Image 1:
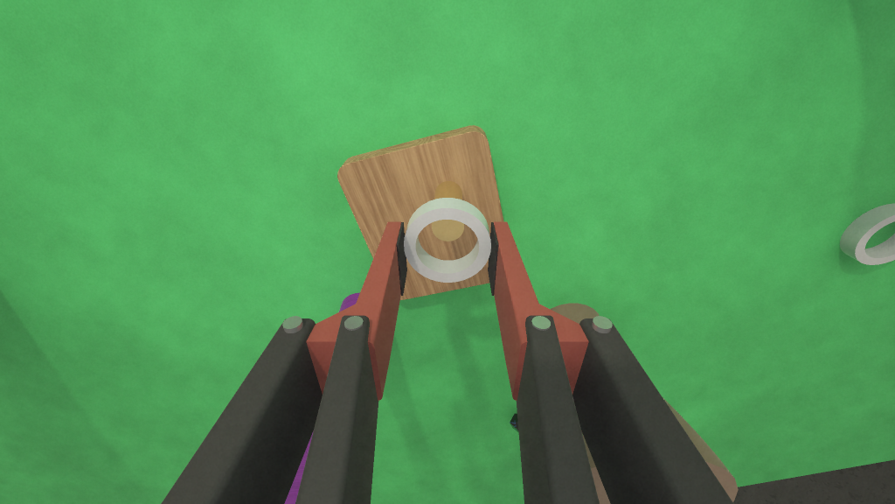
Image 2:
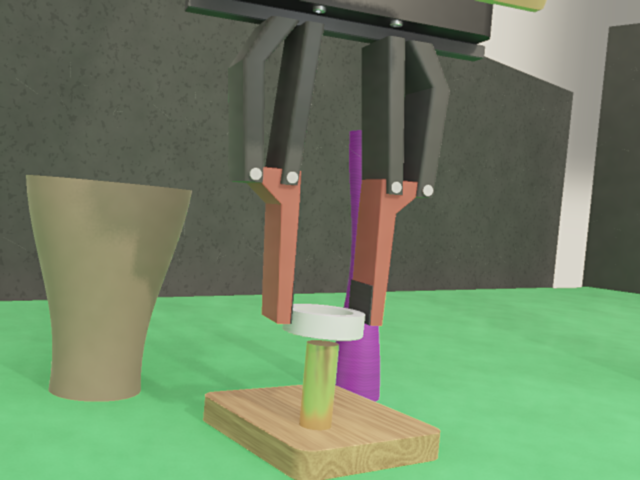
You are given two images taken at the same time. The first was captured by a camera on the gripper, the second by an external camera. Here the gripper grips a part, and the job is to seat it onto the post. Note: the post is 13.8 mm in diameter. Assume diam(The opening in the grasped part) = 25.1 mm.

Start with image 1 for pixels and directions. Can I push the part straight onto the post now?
Yes. It's lined up and straight, so slide it straight on.
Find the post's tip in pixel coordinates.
[447, 227]
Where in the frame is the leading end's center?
[447, 235]
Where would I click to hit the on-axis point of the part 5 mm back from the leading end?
[447, 241]
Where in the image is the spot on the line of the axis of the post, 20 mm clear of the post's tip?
[447, 252]
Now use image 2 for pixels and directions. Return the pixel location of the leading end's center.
[322, 332]
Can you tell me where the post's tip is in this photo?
[322, 343]
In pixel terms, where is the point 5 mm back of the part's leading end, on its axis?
[323, 320]
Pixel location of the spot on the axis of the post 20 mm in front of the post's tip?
[326, 296]
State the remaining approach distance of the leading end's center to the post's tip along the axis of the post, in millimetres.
4.3 mm
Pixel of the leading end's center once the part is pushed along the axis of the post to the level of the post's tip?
[321, 342]
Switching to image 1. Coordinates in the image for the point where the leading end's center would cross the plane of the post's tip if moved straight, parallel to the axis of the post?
[448, 230]
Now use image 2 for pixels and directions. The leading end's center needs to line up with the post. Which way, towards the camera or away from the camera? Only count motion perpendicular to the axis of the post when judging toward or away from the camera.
towards
